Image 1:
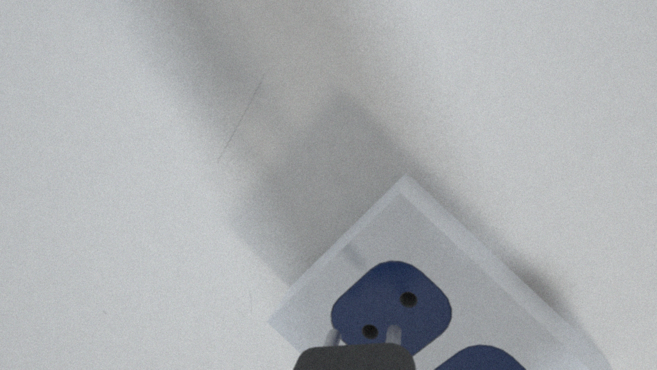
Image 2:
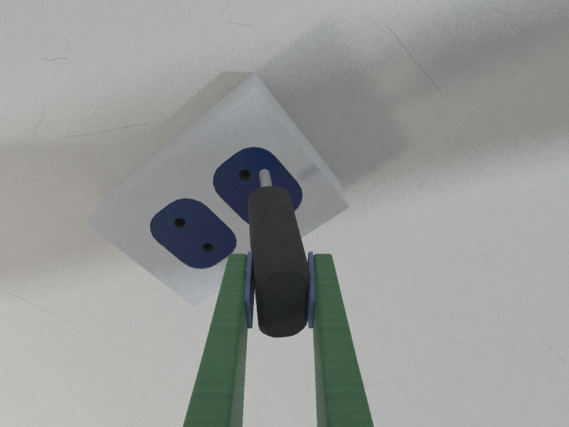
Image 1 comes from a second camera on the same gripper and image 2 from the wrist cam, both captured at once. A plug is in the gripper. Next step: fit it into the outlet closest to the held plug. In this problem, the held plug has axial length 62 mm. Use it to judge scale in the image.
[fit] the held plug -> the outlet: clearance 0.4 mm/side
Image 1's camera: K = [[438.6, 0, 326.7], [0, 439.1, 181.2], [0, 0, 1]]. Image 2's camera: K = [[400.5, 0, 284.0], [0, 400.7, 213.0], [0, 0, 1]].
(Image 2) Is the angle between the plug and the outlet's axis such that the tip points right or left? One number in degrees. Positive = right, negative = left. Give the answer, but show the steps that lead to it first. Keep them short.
Tip at (264, 192)
50 mm back along its center line: (279, 278)
If it were straight, that would be at (267, 271)
The difference has a component of 11.9 px right
At about 3.16 px/mm, that's 11.9 / 3.16 = 3.8 mm
Its tail end leans asin(3.8 / 50) = 4° that way, so its tip points left
So: -4
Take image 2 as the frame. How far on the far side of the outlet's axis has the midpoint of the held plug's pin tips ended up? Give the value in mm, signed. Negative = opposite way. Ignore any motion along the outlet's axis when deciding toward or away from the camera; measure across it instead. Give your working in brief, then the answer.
Image 2: tip at (264, 192), outlet at (258, 189)
Image 1: tip at (364, 332), outlet at (388, 316)
Let g be the gap along the axis, d the offset away from image 2's camera, and s the offset to the right in image 2
s ≈ 2.6 mm
In image 2 it looks 1.3 mm out along the axis: 0.48 g + 0.87 d - 0.01 s = 1.3
In image 1 it looks 6.7 mm out along the axis: 0.54 g - 0.27 d - 0.8 s = 6.7
Solving: g = 13.3 mm, d = -5.8 mm
So: -5.8
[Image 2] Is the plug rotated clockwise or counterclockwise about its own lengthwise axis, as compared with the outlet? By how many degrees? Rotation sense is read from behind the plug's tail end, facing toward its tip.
Clockwise, 37°
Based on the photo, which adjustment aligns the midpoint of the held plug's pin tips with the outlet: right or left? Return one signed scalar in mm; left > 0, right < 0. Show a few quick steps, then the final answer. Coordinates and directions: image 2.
Tip at (264, 192), outlet at (258, 189)
Gap along the axis ≈ 13.3 mm
Pushed straight in, it lands at (264, 178)
Its miss has a component of 5.9 px right
Scale that way ≈ 2.22 px/mm
Offset = 5.9 / 2.22 = 2.7 mm
So: 2.7
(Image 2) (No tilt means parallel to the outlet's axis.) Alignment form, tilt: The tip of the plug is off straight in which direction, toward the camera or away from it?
The tip is off straight by 4° toward the camera.
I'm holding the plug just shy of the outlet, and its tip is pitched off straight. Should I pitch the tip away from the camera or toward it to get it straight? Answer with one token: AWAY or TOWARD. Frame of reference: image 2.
AWAY
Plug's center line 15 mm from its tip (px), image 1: (357, 359)
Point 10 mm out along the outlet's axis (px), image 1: (385, 333)
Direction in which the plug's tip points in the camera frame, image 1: [0.20, -0.18, 0.96]
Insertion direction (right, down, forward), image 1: [0.25, -0.26, 0.93]
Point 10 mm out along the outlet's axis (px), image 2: (258, 201)
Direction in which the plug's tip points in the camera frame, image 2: [-0.13, -0.58, 0.80]
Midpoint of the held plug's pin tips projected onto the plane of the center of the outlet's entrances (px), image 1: (370, 309)
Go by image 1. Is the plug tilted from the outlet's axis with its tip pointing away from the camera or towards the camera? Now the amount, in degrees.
Away, 5°
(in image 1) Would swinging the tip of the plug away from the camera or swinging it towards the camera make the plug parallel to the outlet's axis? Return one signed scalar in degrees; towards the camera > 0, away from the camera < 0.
5
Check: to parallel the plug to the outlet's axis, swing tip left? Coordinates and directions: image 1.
No
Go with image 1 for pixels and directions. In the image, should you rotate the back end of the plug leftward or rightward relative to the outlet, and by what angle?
Leftward, 2°
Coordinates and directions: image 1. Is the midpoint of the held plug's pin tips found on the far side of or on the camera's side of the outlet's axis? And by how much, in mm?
Camera's side, 0.3 mm
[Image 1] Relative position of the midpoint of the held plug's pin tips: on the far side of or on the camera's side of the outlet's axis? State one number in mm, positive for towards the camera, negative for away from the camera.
0.3
